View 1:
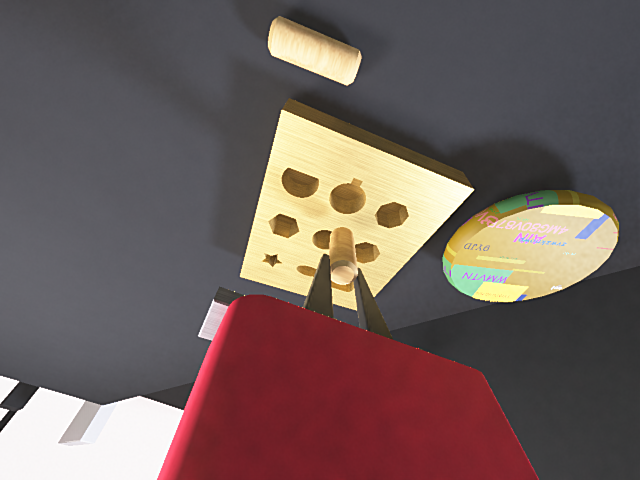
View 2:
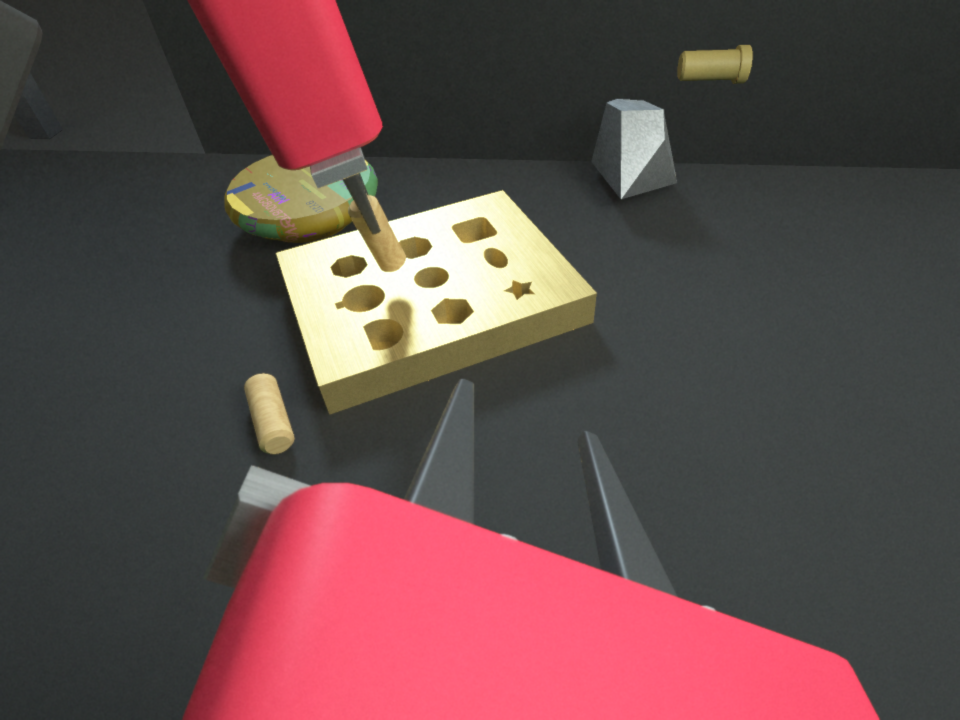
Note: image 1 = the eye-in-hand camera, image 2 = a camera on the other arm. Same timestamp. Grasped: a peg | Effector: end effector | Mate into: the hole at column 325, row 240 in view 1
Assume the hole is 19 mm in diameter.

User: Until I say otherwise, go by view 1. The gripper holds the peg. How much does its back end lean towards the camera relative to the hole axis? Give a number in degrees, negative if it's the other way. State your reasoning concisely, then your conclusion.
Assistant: Tip at x=341, y=236
30 mm back along its center line: x=342, y=262
If it were straight, that would be at x=340, y=273
The difference has a component of 9.4 px nearer to the camera
At about 1.23 px/mm, that's 9.4 / 1.23 = 7.6 mm
Its back end leans asin(7.6 / 30) = 15° that way, so its tip points further from the camera
Answer: 15

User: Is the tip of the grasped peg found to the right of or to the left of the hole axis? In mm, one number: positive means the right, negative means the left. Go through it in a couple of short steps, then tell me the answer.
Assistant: Tip at x=341, y=236, hole at x=325, y=240
Gap along the axis ≈ 10.9 mm
Pushed straight in, it lands at x=342, y=225
Its miss has a component of 15.8 px to the right
Scale that way ≈ 1.47 px/mm
Offset = 15.8 / 1.47 = 10.7 mm
Answer: 10.7

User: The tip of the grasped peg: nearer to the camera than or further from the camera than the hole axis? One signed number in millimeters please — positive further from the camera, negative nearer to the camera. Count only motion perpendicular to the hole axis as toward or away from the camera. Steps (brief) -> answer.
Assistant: View 1: tip at x=341, y=236, hole at x=325, y=240
View 2: tip at x=394, y=264, hole at x=431, y=277
Let g be the gap along the axis, d the offset away from view 1's camera, and s the offset to the right in view 1
s ≈ 10.7 mm
In view 1 it looks -3.5 mm out along the axis: 0.68 g + 0.73 d - 0.03 s = -3.5
In view 2 it looks -18.1 mm across the axis (right is positive): 0.83 d - 0.56 s = -18.1
Solving: g = 11.0 mm, d = -14.6 mm
Answer: -14.6
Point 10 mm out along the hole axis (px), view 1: x=324, y=250
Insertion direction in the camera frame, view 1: [0.09, -0.68, 0.73]
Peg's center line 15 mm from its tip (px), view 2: x=382, y=243
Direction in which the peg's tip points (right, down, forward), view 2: [0.25, 0.55, 0.80]
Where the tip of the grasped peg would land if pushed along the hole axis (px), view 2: x=397, y=281
